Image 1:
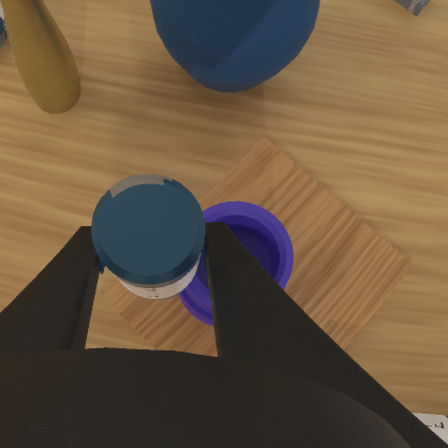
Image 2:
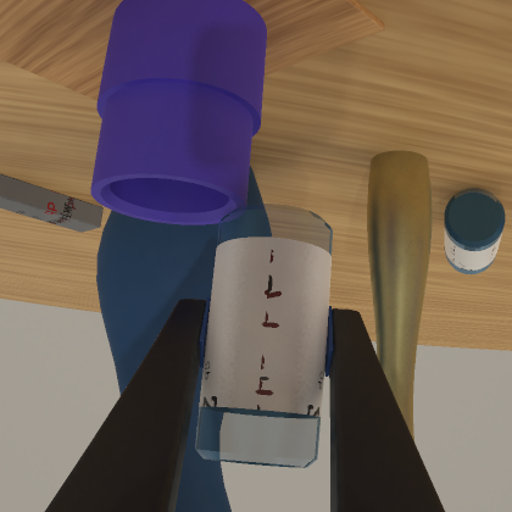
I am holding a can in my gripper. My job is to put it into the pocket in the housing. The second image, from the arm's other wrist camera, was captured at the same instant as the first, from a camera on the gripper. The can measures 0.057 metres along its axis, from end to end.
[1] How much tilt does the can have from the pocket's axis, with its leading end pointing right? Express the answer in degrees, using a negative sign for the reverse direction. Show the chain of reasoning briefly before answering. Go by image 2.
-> Leading end at (276, 221)
50 mm back along its center line: (258, 431)
If it were straight, that would be at (261, 432)
The difference has a component of 4.1 px left
At about 4.44 px/mm, that's 4.1 / 4.44 = 0.9 mm
Its tail end leans asin(0.9 / 50) = 1° that way, so its leading end points right
So: 1
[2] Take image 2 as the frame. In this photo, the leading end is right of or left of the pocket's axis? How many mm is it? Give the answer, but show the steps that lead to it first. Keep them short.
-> Leading end at (276, 221), pocket at (168, 202)
Gap along the axis ≈ 3.4 mm
Pushed straight in, it lands at (277, 208)
Its miss has a component of 109.5 px right
Scale that way ≈ 4.1 px/mm
Offset = 109.5 / 4.1 = 26.7 mm
So: 26.7 mm right
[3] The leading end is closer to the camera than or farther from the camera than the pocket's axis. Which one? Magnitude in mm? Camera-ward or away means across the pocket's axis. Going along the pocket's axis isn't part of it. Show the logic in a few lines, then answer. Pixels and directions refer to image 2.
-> Leading end at (276, 221), pocket at (168, 202)
Gap along the axis ≈ 3.4 mm
Pushed straight in, it lands at (277, 208)
Its miss has a component of 3.9 px closer to the camera
Scale that way ≈ 1.26 px/mm
Offset = 3.9 / 1.26 = 3.1 mm
So: 3.1 mm closer
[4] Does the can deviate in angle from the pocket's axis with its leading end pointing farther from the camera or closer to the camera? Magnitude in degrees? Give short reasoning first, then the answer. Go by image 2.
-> If it were straight, the can would be seen about 73° from end-on
It's seen about 70° from end-on
Its tail end leans 73 - 70 = 3° closer to the camera, so its leading end points farther from the camera
So: 3° farther
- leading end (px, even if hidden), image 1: (156, 259)
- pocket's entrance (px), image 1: (236, 255)
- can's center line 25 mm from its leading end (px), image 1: (153, 248)
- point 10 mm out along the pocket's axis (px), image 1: (239, 249)
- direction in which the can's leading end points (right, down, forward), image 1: [-0.08, 0.44, 0.89]
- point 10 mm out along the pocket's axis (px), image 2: (163, 241)
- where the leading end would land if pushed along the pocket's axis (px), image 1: (156, 261)
